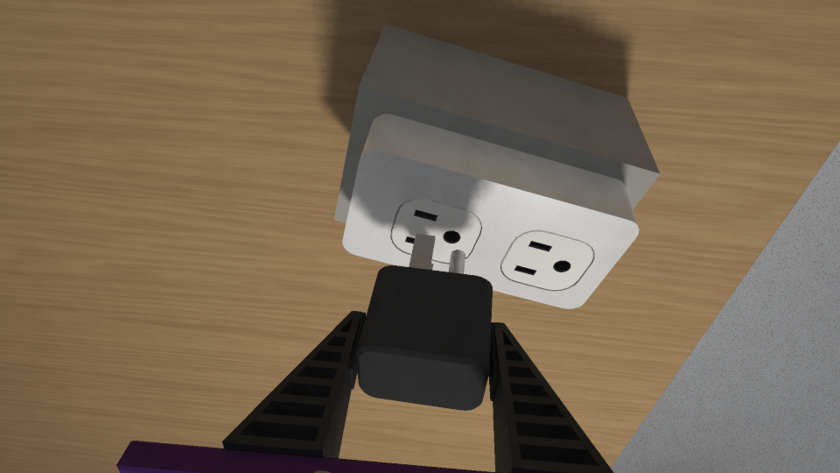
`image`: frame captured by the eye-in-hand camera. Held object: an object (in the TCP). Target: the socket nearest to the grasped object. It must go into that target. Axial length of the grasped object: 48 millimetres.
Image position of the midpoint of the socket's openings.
(435, 232)
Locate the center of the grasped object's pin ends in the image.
(440, 251)
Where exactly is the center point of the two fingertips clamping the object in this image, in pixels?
(426, 327)
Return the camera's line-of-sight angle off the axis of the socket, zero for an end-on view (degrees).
43°
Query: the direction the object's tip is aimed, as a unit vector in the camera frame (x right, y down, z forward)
[0.14, -0.68, 0.72]
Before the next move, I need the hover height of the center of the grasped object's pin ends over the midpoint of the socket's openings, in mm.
9 mm
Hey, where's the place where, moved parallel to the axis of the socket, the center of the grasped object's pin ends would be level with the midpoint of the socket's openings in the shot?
(442, 233)
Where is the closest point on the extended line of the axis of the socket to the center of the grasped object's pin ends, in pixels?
(433, 251)
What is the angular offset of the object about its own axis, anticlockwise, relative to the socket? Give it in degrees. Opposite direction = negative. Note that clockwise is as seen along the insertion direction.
13
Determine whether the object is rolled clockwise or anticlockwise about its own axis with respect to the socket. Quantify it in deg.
anticlockwise, 13°
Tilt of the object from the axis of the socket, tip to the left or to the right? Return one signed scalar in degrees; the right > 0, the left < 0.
2
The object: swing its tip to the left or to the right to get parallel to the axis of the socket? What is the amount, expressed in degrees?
left, 2°
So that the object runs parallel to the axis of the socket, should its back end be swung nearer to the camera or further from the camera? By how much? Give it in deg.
0°
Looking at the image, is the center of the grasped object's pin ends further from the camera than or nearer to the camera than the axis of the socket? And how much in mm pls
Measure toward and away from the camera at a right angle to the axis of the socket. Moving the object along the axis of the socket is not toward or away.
0 mm
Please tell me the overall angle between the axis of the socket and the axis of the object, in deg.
2°
